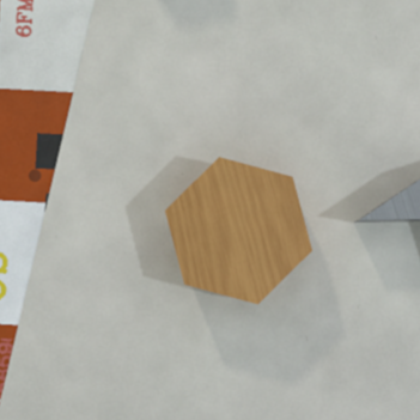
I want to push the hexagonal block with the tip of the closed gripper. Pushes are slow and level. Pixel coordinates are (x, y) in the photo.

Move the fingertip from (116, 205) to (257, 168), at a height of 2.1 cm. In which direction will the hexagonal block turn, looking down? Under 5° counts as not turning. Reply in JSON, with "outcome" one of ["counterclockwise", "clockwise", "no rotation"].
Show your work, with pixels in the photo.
In the photo, it goes mostly right.
The center of mass is at (239, 231).
The push's line passes above the center of mass.
Pushing right, above the center of mass, turns it clockwise.
Answer: {"outcome": "clockwise"}
